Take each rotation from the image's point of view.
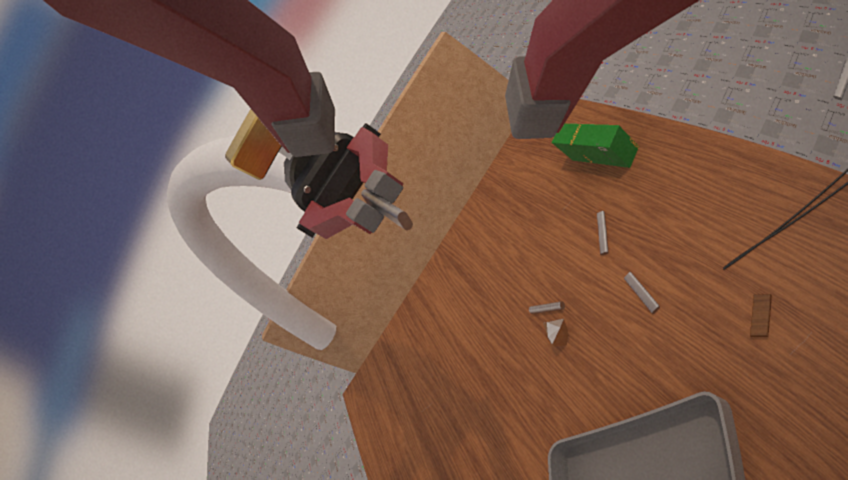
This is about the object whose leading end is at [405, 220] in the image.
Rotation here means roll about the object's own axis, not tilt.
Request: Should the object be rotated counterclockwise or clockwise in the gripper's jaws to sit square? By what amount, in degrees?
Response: Counterclockwise, 21°
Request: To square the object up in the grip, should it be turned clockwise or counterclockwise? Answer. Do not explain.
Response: Counterclockwise
